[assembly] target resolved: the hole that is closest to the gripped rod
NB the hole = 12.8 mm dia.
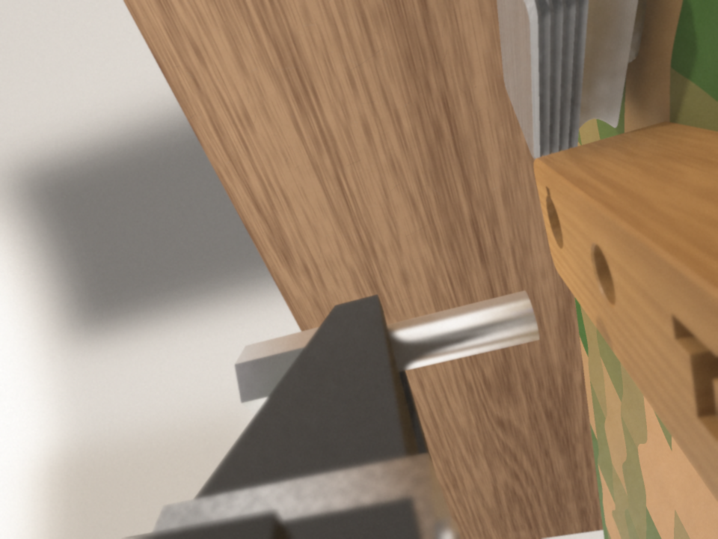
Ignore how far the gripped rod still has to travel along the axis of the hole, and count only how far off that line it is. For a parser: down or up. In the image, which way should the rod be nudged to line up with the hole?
up
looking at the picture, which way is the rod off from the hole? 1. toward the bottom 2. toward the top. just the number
1
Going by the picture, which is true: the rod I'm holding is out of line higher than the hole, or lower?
lower
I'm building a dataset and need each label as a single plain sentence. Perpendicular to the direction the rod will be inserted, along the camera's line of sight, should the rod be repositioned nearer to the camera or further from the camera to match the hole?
It should be repositioned nearer to the camera.
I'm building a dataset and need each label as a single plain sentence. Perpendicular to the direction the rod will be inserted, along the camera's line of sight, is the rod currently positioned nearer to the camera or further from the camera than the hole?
It is positioned further from the camera.
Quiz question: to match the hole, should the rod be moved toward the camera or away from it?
Toward it
